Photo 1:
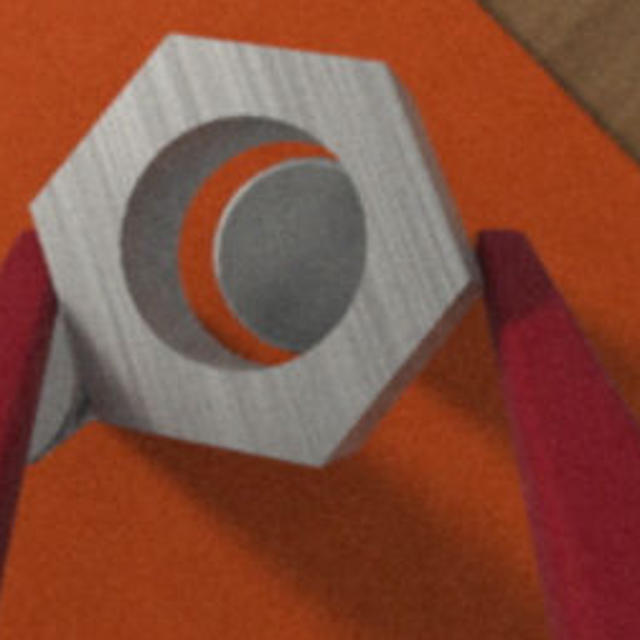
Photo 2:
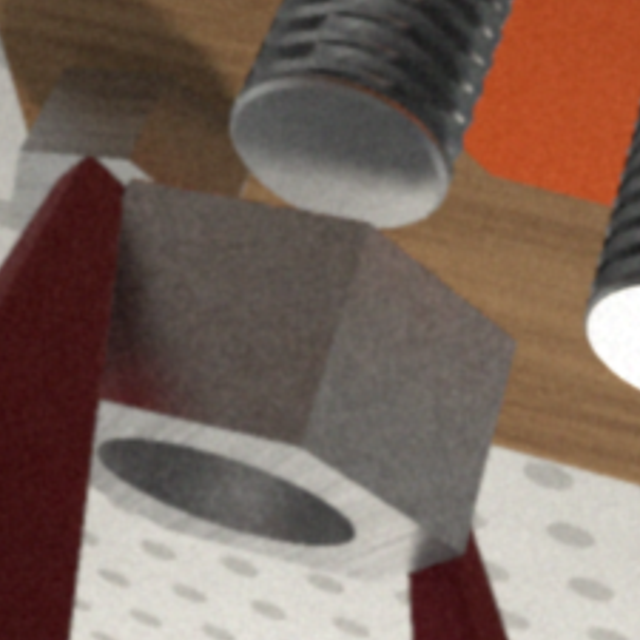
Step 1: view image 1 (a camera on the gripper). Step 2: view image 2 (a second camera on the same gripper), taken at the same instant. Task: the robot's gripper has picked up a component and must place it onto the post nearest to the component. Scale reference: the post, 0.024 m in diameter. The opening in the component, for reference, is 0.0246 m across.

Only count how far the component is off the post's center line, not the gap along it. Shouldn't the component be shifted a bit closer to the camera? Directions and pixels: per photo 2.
Yes
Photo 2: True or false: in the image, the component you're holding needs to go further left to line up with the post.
True
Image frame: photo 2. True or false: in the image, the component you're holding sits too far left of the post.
False
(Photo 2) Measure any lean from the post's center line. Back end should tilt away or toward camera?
toward
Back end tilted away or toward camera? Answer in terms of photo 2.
away
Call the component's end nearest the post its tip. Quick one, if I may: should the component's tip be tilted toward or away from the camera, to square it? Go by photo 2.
Away
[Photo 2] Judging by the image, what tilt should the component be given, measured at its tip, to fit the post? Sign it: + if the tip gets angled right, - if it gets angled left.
4°
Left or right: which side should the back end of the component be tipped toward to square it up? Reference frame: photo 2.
Left
